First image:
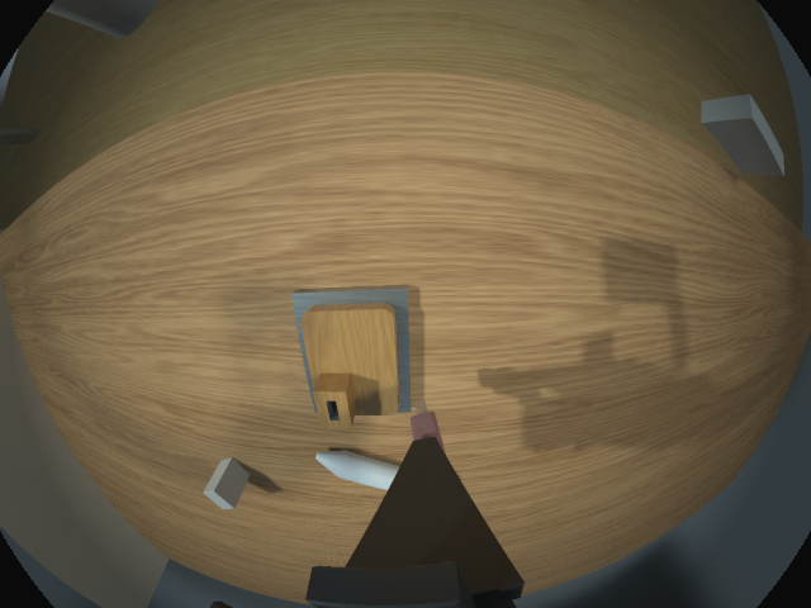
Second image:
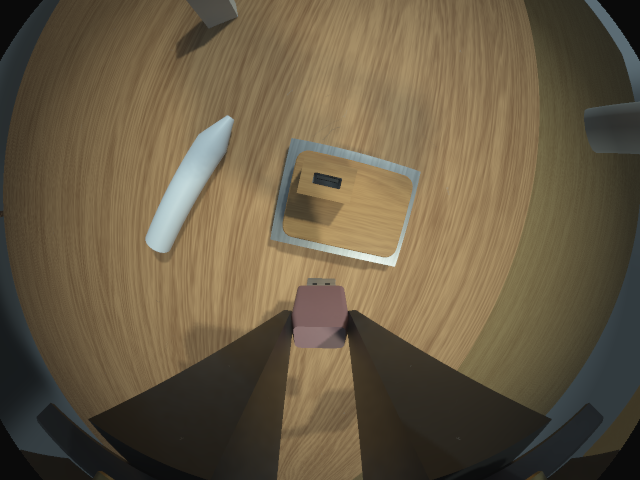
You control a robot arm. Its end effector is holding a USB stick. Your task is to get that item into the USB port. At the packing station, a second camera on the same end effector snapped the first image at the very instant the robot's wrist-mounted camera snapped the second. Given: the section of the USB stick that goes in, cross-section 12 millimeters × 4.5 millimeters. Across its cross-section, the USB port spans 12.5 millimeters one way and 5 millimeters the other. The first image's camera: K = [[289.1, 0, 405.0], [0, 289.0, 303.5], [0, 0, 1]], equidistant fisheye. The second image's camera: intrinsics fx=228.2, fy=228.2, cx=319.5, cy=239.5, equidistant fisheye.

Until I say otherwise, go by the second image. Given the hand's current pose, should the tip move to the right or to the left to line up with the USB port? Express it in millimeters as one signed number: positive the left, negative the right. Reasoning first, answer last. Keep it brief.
Tip at (321,282), USB port at (327,180)
Gap along the axis ≈ 8.9 mm
Pushed straight in, it lands at (321,275)
Its miss has a component of 5.6 px to the left
Scale that way ≈ 2.23 px/mm
Offset = 5.6 / 2.23 = 2.5 mm
Final answer: -2.5

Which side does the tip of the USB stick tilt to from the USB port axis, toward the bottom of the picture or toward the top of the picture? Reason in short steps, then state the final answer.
Tip at (321,282)
30 mm back along its center line: (319,324)
If it were straight, that would be at (321,320)
The difference has a component of 3.9 px toward the bottom of the picture
At about 2.56 px/mm, that's 3.9 / 2.56 = 1.5 mm
Its rear end leans asin(1.5 / 30) = 3° that way, so its tip points toward the top of the picture
Final answer: Up

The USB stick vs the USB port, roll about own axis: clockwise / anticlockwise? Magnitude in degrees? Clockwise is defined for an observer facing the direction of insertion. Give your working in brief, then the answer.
Across its tip, its midline runs from (307,282) to (335,282)
Matched to the USB port, that would run from (307,279) to (334,285)
So it's rolled about 13° anticlockwise
Final answer: 13 degrees anticlockwise

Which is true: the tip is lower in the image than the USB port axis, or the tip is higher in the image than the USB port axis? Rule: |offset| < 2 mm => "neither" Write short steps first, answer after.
Tip at (321,282), USB port at (327,180)
Gap along the axis ≈ 8.9 mm
Pushed straight in, it lands at (321,275)
Its miss has a component of 95.6 px toward the bottom of the picture
Scale that way ≈ 2.19 px/mm
Offset = 95.6 / 2.19 = 43.7 mm
Final answer: Lower
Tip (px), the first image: (422,409)
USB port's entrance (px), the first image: (332,410)
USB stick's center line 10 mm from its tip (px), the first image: (425,424)
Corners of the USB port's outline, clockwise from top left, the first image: (325,400), (335,401), (339,420), (330,420)
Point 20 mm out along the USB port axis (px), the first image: (324,439)
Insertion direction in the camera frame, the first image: [-0.03, -0.32, 0.95]
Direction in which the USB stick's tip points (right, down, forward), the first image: [-0.08, -0.32, 0.94]
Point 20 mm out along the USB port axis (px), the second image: (328,179)
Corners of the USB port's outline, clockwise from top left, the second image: (314,172), (342,178), (339,189), (311,183)
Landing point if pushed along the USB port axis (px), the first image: (421,398)
